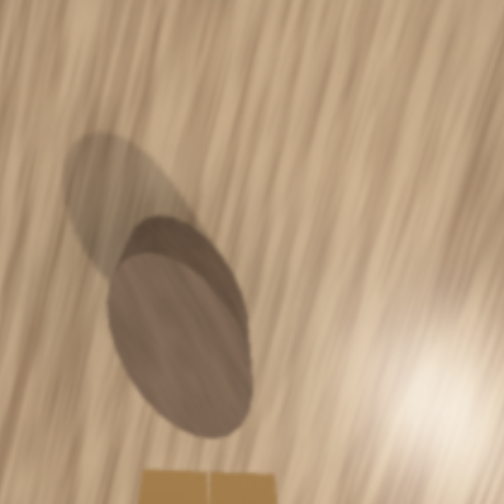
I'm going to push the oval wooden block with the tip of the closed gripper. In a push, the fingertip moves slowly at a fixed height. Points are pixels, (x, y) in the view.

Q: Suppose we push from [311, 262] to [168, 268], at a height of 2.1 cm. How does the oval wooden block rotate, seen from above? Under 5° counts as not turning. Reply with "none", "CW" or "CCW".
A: CCW
